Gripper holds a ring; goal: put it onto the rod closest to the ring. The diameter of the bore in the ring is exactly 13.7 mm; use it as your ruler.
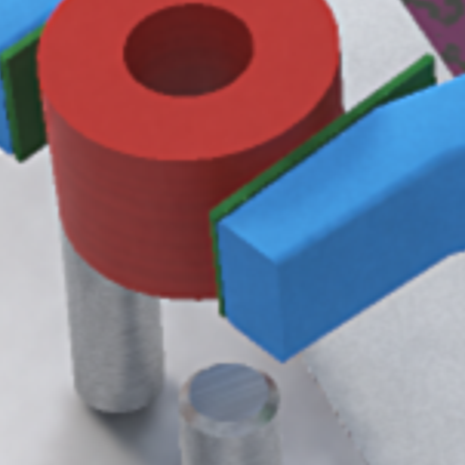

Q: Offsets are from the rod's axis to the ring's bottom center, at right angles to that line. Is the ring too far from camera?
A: Yes
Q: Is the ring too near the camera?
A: No
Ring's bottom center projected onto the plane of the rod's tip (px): [212, 380]
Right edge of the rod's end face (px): [268, 390]
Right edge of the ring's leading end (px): [348, 183]
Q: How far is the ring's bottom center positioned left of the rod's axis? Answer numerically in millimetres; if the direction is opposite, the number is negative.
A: +1.8
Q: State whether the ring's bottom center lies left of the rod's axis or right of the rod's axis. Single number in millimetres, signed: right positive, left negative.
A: -1.8
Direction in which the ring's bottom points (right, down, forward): [0.06, 0.57, 0.82]
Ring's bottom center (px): [203, 194]
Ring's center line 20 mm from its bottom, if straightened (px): [195, 54]
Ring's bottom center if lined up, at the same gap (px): [220, 205]
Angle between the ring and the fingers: 90°
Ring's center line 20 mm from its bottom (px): [189, 59]
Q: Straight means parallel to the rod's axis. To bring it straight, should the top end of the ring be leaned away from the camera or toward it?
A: Lean it 2 degrees away from the camera.
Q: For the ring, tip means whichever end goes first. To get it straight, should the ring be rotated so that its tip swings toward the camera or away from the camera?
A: Toward the camera
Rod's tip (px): [228, 392]
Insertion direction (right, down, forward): [0.03, 0.60, 0.80]
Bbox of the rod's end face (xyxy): [188, 362, 268, 421]
